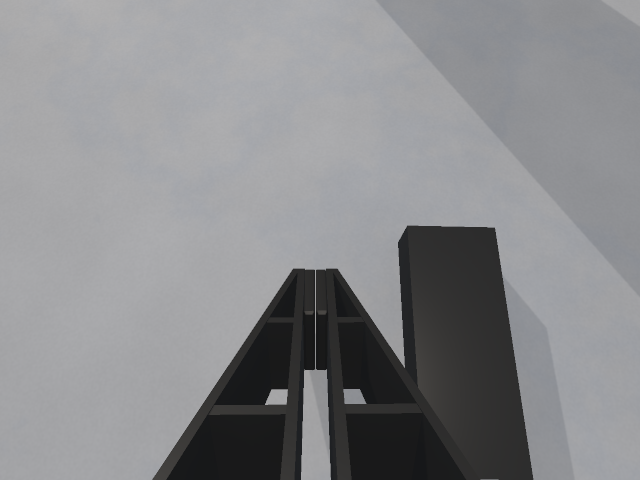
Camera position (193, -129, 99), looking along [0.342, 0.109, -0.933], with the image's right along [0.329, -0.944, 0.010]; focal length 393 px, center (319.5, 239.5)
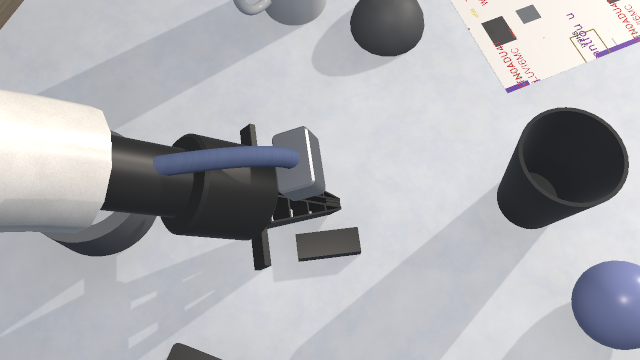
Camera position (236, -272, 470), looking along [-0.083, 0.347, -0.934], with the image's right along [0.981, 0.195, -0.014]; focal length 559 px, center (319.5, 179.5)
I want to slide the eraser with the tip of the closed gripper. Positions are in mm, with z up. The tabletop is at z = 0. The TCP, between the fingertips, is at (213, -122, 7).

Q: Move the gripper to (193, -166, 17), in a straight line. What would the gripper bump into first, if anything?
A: The eraser

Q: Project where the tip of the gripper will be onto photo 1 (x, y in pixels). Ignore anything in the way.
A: (504, 461)

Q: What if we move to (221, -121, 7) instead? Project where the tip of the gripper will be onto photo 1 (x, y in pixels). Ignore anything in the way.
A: (323, 262)

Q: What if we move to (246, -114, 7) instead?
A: (329, 172)
